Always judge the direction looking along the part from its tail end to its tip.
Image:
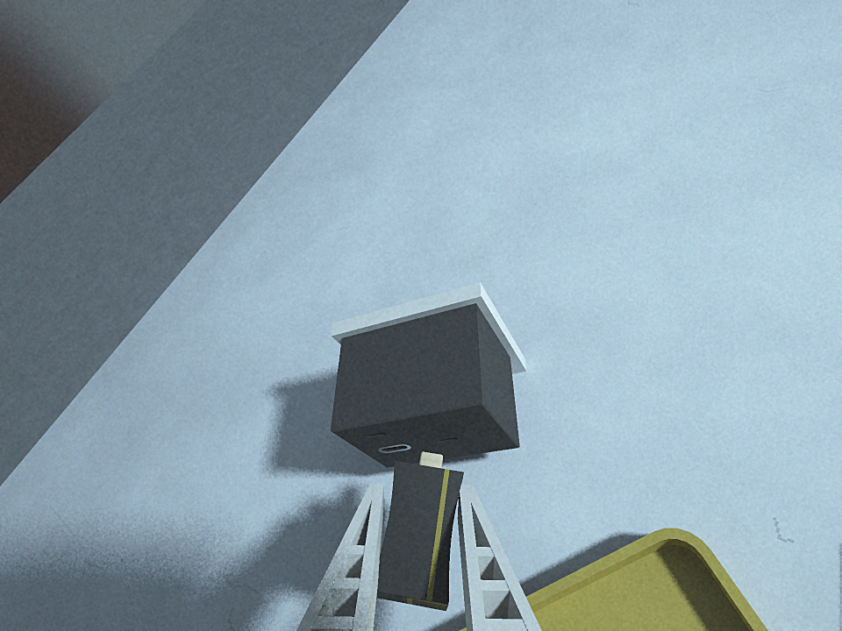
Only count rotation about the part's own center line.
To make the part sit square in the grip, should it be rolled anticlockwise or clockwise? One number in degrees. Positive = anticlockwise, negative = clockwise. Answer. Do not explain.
0.0
